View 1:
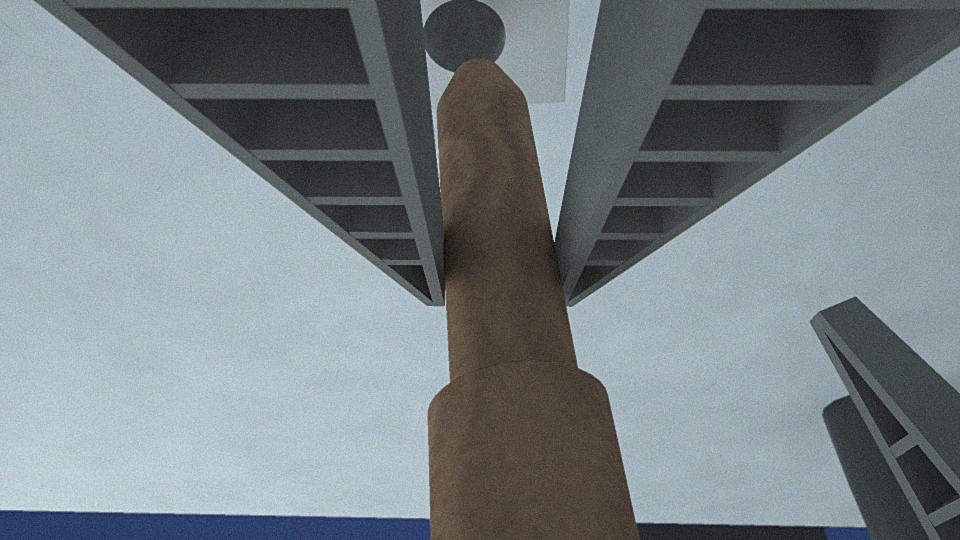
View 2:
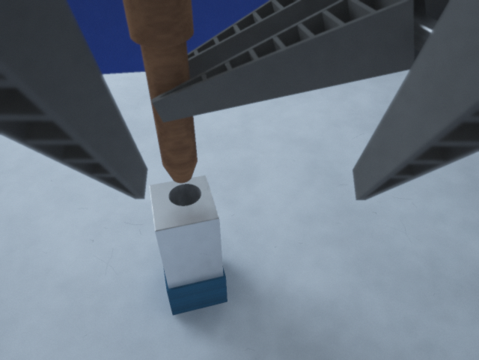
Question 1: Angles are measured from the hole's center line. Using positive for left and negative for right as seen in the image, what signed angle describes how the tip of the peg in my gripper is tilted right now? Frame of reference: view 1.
3°

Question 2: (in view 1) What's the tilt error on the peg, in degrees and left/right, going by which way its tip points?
3° left

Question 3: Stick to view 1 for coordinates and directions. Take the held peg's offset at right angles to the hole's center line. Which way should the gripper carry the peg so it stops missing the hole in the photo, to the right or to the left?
It should carry it to the left.

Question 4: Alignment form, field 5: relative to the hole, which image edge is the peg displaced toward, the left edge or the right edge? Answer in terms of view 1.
Right edge

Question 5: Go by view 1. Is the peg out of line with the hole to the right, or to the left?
right
